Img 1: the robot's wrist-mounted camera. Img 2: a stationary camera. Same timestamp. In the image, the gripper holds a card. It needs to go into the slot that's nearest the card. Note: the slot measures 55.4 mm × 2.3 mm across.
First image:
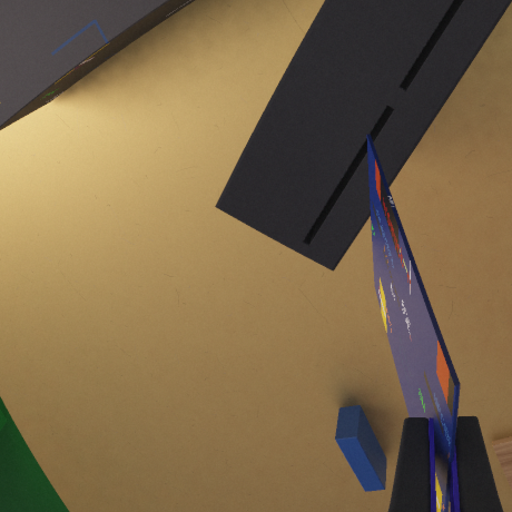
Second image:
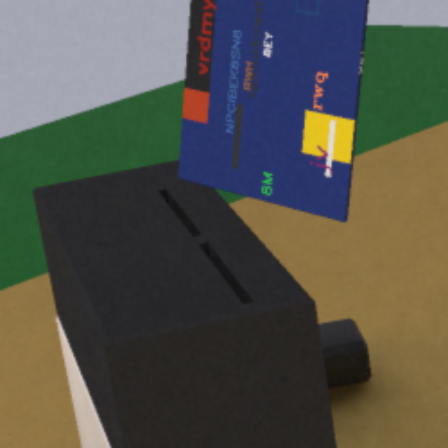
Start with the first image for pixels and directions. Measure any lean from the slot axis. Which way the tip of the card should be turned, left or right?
It should be turned to the right.
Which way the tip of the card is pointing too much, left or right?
It points too much to the left.
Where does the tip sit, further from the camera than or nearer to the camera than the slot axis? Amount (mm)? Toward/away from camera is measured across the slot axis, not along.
further, 3.1 mm
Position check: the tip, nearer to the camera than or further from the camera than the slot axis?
further
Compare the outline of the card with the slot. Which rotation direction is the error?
Counterclockwise
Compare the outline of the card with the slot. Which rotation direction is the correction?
Clockwise
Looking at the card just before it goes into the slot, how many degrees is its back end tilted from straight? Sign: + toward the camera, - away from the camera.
-3°
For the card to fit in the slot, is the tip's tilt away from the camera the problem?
No
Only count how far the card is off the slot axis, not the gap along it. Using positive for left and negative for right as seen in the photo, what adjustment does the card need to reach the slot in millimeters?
+10.0 mm
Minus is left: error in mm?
10.0 mm
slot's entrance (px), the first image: x=345, y=179
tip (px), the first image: x=372, y=216
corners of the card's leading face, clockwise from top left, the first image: x=366, y=138, x=370, y=138, x=377, y=282, x=374, y=282
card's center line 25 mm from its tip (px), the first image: x=387, y=270
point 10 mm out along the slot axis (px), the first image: x=342, y=193
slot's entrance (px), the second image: x=224, y=270
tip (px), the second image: x=259, y=199
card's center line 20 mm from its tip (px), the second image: x=266, y=110
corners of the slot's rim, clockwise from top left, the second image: x=198, y=243, x=207, y=241, x=254, y=301, x=244, y=303
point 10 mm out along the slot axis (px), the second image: x=217, y=228
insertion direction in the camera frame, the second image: [0.14, 0.92, 0.36]
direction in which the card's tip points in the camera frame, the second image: [-0.09, 0.95, 0.29]
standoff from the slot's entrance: 14.5 mm
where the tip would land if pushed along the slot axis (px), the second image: x=268, y=261
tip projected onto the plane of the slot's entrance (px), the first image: x=375, y=194
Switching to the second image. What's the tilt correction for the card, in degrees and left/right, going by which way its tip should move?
14° right
